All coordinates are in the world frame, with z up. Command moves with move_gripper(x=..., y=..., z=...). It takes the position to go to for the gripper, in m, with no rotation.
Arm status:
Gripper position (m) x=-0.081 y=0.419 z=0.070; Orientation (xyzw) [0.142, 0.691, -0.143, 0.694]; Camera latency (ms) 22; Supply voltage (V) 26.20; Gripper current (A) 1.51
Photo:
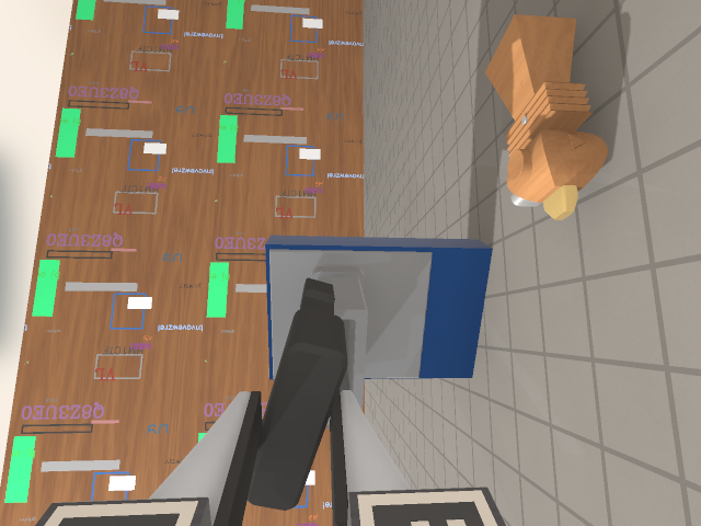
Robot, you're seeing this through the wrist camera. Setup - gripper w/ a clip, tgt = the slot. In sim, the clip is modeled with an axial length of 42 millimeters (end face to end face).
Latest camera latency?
22 ms
